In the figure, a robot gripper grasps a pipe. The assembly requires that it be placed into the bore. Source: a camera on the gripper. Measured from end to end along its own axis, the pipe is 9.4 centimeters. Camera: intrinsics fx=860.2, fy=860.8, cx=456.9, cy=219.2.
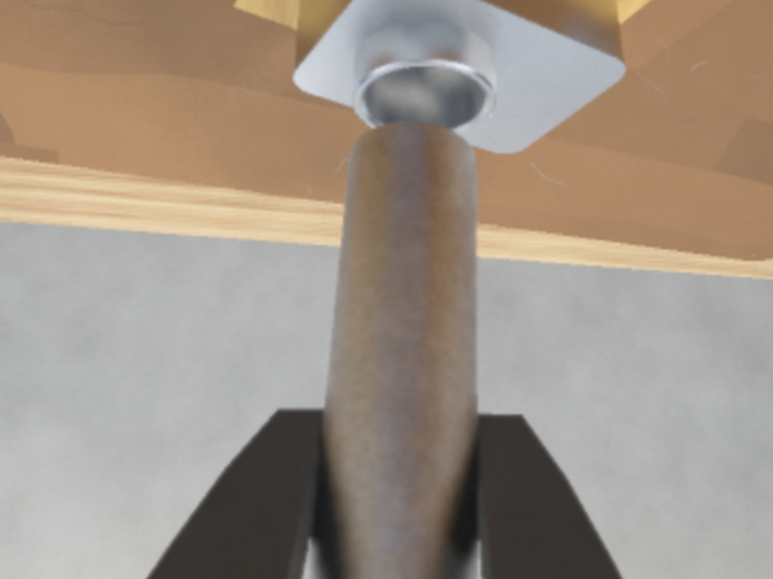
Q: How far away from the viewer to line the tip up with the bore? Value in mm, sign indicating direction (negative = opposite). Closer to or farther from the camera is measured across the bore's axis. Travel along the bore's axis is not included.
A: 4
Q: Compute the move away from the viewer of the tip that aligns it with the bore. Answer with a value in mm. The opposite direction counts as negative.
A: 4
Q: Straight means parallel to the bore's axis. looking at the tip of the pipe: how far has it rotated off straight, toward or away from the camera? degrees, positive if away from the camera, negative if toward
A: +8°
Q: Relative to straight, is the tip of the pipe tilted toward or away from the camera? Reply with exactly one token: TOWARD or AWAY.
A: AWAY
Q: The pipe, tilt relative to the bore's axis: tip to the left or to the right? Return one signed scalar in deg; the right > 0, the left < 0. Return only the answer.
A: 2
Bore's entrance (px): [424, 104]
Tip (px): [412, 162]
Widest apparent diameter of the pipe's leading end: 127 px
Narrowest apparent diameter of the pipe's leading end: 78 px
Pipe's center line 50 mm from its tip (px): [398, 466]
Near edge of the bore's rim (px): [425, 68]
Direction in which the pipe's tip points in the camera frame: [0.01, -0.83, 0.56]
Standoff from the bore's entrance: 14 mm
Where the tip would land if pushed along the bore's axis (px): [412, 91]
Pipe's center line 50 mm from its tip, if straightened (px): [413, 480]
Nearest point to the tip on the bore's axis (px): [425, 174]
